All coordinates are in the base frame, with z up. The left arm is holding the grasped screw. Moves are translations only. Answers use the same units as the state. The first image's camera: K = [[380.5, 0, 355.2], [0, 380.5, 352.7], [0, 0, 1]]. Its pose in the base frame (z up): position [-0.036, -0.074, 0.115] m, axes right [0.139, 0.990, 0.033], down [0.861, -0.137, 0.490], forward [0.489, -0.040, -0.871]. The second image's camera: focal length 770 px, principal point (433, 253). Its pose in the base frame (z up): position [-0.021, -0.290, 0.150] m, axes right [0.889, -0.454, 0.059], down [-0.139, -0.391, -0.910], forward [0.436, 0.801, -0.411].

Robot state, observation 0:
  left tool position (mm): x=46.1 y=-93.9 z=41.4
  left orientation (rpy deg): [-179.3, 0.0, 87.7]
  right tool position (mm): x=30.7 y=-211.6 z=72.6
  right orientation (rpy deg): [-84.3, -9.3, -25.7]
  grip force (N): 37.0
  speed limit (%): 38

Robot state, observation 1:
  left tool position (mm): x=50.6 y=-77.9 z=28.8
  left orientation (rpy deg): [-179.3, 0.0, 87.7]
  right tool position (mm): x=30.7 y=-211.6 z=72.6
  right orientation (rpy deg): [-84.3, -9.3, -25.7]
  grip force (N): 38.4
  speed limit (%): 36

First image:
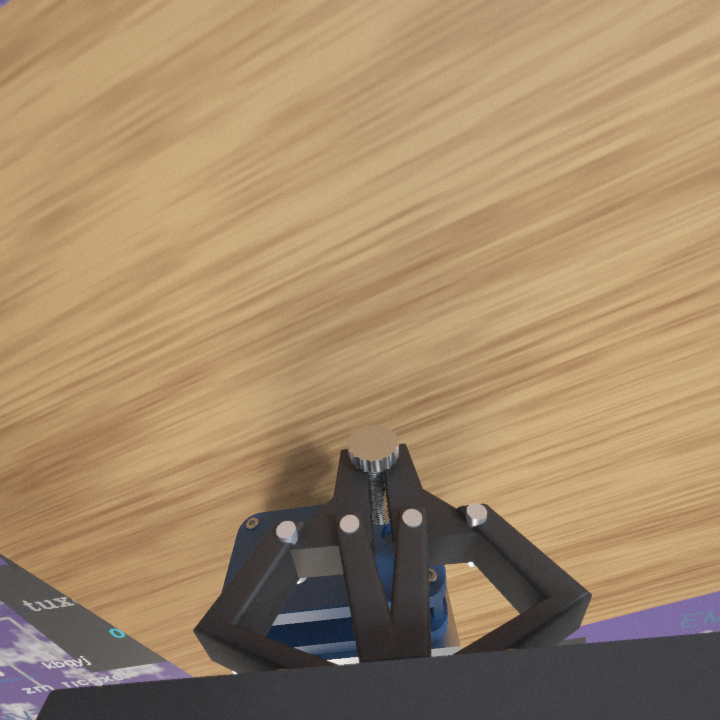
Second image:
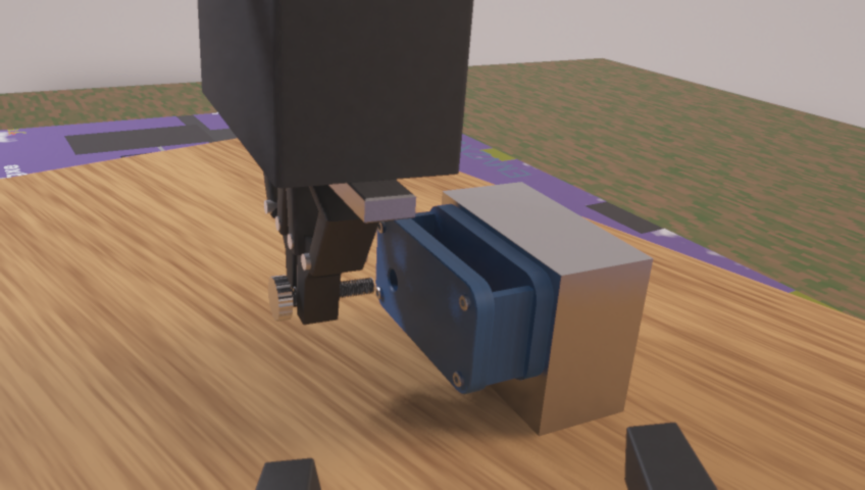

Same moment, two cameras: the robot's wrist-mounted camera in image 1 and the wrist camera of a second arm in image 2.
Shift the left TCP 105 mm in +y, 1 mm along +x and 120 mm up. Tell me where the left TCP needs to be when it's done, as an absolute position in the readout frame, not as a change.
x=51.6 y=27.1 z=148.8
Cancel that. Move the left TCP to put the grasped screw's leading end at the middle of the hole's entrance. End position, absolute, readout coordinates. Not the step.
x=59.5 y=-74.9 z=27.9
